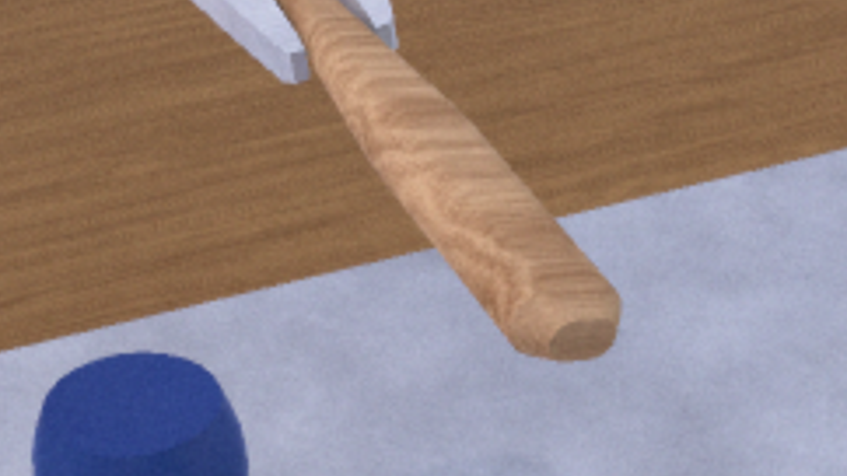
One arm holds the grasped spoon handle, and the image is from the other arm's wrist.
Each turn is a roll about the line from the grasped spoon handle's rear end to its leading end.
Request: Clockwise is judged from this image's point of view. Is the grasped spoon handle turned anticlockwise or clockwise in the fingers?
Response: Clockwise
